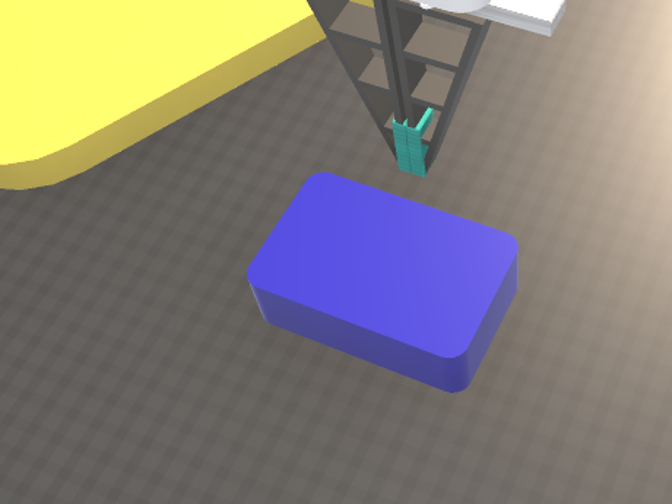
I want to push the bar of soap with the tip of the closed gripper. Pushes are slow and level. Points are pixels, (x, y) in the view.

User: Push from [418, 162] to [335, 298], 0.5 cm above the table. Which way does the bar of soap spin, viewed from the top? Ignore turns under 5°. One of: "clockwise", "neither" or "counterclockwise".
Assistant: counterclockwise

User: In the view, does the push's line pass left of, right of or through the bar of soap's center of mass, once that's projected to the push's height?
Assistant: Left of it

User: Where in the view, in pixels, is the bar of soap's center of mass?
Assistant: [386, 279]
